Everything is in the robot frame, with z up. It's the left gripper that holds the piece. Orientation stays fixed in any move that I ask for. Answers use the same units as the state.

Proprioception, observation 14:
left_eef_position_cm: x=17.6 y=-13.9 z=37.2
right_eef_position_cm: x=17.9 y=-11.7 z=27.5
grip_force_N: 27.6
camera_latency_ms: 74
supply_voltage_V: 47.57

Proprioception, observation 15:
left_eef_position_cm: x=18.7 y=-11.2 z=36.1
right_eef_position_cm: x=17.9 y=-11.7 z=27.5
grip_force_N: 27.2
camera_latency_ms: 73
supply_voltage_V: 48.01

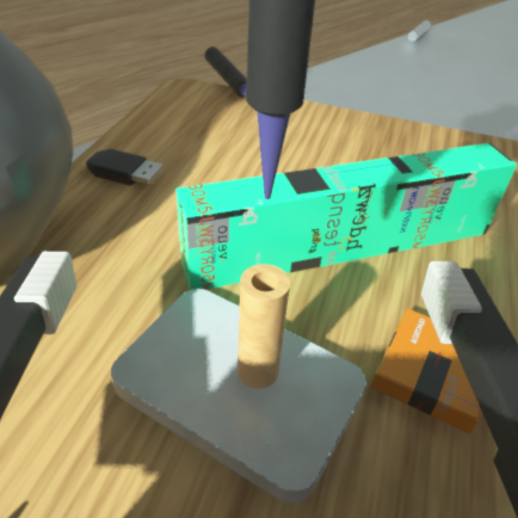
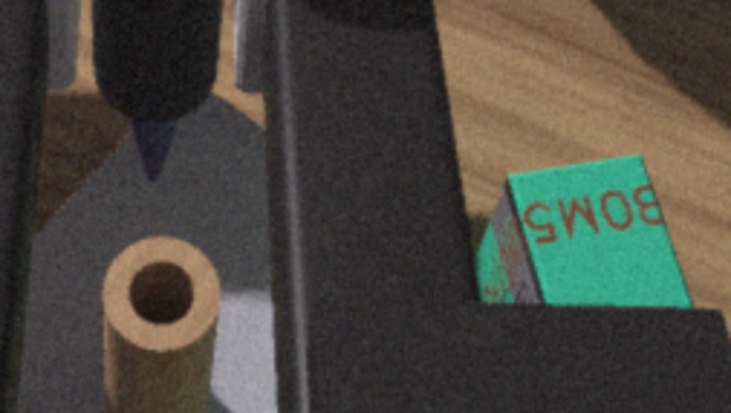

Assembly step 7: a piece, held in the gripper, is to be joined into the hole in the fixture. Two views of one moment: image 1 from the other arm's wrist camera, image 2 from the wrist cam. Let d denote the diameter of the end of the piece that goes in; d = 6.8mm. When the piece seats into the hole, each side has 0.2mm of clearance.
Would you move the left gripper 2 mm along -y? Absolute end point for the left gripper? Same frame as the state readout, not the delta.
x=18.7 y=-11.4 z=36.1
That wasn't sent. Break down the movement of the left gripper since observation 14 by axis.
x=1.1 y=2.7 z=-1.1
